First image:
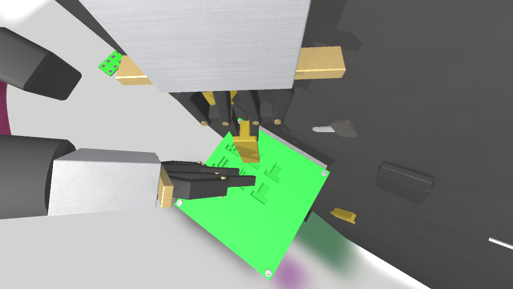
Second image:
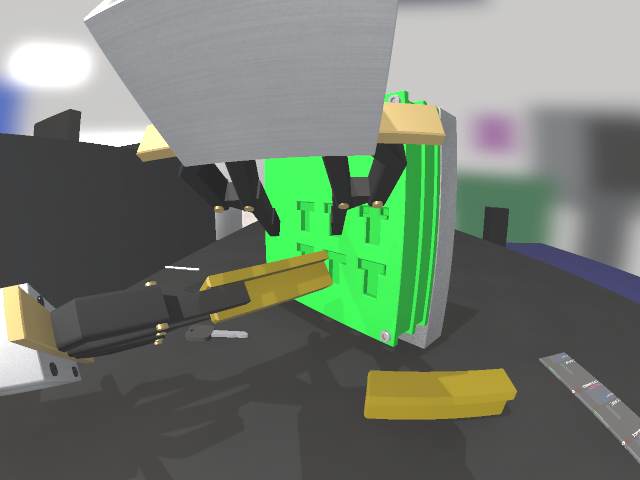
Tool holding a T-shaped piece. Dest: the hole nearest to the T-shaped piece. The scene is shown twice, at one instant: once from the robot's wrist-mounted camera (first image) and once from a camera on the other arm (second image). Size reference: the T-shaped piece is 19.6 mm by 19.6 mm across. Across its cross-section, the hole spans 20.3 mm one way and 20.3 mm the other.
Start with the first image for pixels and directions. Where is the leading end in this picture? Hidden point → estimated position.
(251, 155)
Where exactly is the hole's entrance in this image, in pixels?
(255, 157)
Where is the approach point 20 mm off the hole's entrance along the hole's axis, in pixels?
(254, 153)
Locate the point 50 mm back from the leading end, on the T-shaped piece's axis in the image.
(247, 140)
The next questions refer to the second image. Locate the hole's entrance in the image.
(333, 268)
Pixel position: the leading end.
(324, 270)
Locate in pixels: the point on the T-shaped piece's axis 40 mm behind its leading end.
(266, 287)
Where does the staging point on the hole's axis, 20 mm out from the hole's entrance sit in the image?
(308, 274)
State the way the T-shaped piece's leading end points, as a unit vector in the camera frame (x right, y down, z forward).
[0.75, -0.15, 0.65]
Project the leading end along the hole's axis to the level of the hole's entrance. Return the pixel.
(337, 267)
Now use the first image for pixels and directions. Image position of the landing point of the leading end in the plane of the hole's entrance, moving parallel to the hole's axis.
(252, 157)
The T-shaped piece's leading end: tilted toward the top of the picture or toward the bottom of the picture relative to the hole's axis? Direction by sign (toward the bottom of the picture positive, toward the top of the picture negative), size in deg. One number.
2
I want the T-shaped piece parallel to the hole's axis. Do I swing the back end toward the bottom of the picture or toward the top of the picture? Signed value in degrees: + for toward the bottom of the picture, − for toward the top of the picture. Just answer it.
2
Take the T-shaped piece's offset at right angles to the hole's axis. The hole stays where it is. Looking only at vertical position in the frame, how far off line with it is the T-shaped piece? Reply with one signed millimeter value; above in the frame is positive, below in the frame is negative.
+1.0 mm
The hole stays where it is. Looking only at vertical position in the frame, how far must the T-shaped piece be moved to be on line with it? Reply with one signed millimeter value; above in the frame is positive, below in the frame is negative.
-1.0 mm
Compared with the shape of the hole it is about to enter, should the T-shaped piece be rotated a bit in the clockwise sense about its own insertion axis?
Yes
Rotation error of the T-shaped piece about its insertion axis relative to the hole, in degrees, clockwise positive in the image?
-34
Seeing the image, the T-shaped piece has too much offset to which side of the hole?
The left
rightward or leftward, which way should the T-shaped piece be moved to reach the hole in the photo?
rightward
